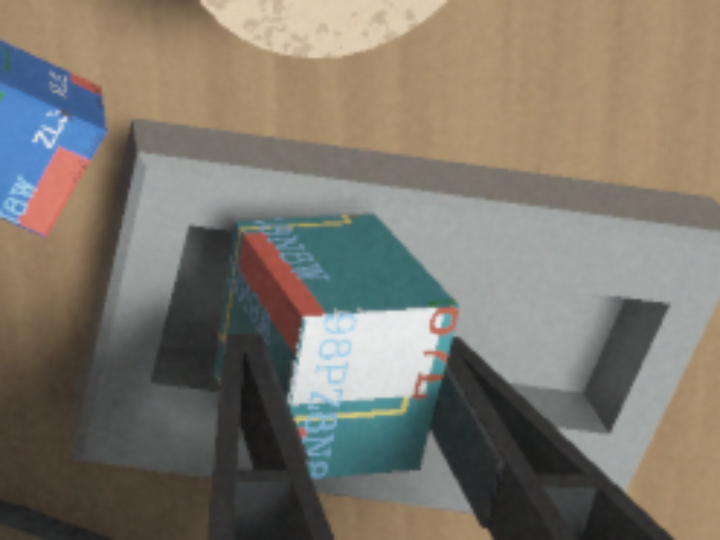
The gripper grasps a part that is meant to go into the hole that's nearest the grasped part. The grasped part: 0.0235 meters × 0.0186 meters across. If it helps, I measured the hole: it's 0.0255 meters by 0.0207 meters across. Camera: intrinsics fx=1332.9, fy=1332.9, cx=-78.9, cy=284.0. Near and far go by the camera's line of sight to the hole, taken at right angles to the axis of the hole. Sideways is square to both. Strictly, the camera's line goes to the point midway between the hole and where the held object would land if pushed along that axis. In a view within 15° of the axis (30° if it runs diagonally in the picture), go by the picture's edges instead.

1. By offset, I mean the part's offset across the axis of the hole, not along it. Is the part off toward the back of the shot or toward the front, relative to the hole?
Toward the front

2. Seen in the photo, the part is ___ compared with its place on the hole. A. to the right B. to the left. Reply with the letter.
A

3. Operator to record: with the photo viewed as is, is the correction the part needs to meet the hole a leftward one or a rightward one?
Leftward

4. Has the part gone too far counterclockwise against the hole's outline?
Yes

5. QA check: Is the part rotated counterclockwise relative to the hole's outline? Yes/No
Yes

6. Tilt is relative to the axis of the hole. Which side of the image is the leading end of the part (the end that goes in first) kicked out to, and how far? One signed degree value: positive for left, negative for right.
10.5°

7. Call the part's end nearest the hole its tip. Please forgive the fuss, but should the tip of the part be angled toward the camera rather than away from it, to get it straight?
No

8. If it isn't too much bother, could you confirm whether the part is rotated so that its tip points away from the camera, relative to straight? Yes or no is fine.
No

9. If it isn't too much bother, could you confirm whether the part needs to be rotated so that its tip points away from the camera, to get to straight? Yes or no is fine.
Yes
